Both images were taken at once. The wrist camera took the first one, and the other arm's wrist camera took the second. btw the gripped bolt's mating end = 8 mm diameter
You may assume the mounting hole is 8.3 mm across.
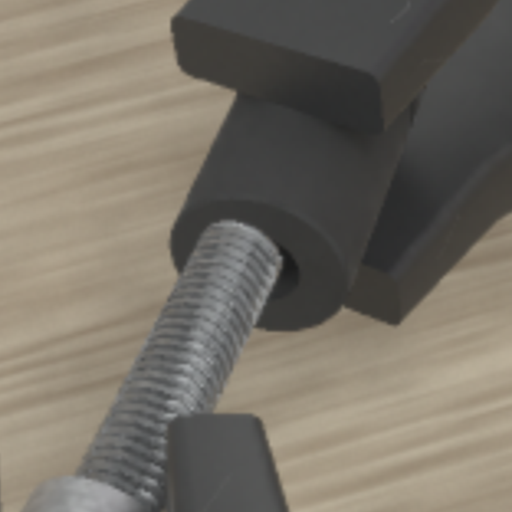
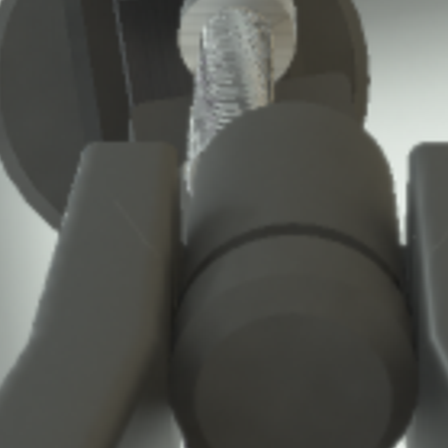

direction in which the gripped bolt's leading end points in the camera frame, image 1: [0.39, -0.66, 0.64]
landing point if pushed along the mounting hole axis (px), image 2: [227, 198]
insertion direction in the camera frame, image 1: [0.36, -0.67, 0.65]

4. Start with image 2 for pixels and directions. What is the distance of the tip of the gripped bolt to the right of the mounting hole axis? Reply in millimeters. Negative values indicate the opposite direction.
-5.7

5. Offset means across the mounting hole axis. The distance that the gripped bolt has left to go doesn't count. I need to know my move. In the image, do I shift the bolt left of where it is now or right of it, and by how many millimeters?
Right of it, 5.7 mm
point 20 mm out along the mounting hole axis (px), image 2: [293, 107]
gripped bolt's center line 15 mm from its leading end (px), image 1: [181, 369]
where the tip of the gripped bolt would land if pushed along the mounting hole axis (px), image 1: [254, 222]
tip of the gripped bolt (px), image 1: [241, 252]

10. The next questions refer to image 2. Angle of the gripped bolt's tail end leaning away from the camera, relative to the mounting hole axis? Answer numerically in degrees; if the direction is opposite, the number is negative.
-2

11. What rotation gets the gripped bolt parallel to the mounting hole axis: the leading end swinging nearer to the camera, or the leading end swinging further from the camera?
nearer
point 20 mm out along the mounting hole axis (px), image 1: [189, 424]
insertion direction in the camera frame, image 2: [0.00, 0.33, -0.94]
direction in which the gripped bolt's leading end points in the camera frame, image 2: [0.01, 0.37, -0.93]
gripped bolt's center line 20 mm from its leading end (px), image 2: [234, 88]
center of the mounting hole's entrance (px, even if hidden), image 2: [293, 193]
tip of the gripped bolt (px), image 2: [229, 178]
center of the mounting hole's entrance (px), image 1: [257, 267]

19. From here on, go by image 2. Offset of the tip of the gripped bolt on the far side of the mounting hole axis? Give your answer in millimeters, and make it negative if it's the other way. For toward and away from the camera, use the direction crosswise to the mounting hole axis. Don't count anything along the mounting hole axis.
0.7

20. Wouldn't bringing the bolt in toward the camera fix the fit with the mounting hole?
Yes

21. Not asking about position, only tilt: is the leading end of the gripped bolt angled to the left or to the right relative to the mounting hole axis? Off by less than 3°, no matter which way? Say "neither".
neither
